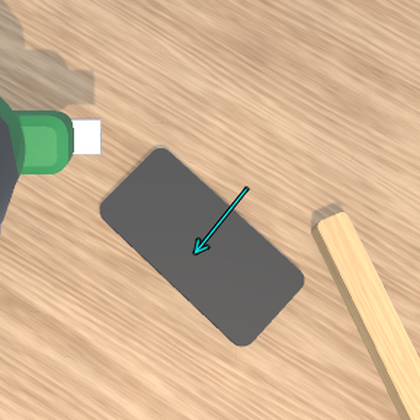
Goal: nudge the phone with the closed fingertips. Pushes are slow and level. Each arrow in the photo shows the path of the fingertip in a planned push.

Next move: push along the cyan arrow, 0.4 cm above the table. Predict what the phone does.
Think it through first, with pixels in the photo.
The push goes from (246, 188) to (195, 252).
In the photo, it goes mostly down.
The center of mass is at (200, 245).
The push's line passes through the center of mass.
Pushing down, through the center of mass, slides it with almost no turn.
Answer: It slides along with almost no turn.
